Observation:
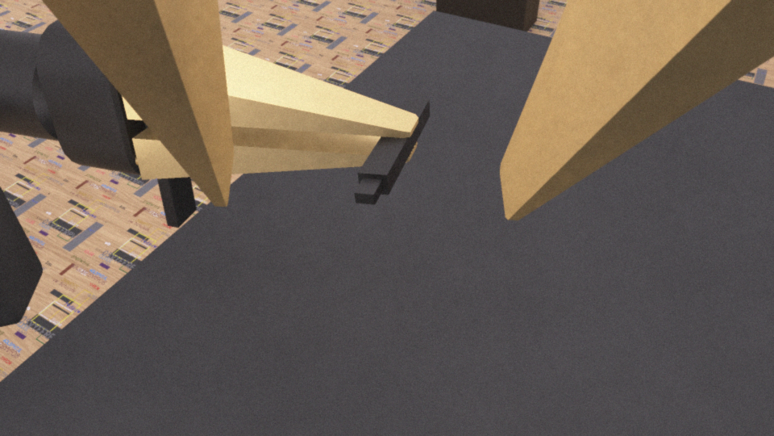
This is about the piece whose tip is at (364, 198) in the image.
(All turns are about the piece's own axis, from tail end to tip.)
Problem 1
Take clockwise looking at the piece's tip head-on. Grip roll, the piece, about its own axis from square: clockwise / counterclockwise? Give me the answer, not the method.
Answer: Counterclockwise
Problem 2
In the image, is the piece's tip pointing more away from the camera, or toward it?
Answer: Toward
